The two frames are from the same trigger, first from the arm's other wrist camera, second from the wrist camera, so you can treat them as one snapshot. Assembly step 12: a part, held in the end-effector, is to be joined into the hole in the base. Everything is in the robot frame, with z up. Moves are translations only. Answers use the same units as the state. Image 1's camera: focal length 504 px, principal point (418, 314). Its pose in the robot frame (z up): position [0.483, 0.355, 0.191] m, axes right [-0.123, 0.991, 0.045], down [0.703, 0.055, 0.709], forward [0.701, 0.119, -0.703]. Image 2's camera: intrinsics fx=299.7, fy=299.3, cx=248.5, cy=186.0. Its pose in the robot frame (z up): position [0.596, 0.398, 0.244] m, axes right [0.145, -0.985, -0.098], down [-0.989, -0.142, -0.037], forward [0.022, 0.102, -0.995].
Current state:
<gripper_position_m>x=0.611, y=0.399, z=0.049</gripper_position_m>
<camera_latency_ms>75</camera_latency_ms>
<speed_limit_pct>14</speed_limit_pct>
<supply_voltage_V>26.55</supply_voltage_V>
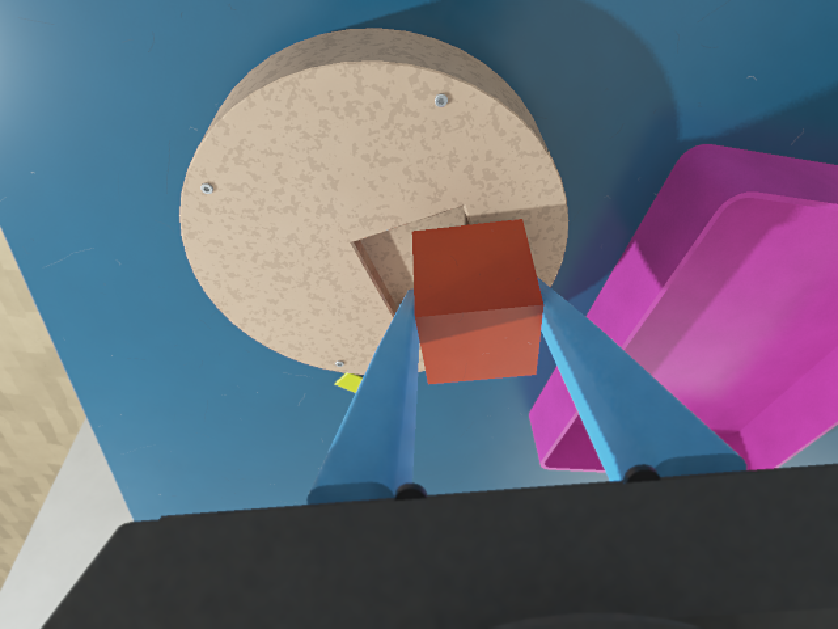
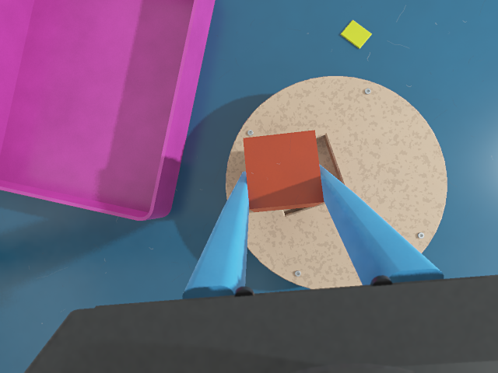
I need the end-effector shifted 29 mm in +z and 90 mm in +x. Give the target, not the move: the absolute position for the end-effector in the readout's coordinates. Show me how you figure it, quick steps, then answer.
Now at x=0.611, y=0.399, z=0.049
Move by x=0.090, y=0.000, z=0.029
x: 0.611 + 0.090 = 0.701
y: 0.399 + 0.000 = 0.399
z: 0.049 + 0.029 = 0.078
=> x=0.701, y=0.399, z=0.078

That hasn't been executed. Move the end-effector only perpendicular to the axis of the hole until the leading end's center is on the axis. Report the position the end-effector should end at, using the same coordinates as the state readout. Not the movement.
x=0.617, y=0.383, z=0.049
